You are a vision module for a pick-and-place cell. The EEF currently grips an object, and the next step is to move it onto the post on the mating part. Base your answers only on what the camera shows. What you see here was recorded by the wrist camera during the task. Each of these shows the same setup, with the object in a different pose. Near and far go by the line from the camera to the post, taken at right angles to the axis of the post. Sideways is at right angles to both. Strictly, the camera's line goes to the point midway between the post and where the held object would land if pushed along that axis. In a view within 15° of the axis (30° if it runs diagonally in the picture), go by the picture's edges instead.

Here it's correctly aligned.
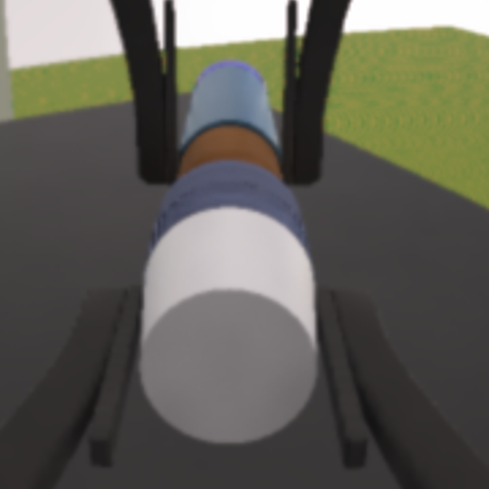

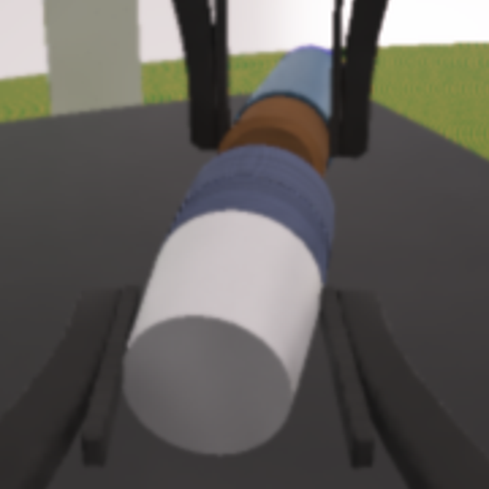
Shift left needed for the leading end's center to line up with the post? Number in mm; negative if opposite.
2.0
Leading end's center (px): [260, 214]
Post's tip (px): [268, 170]
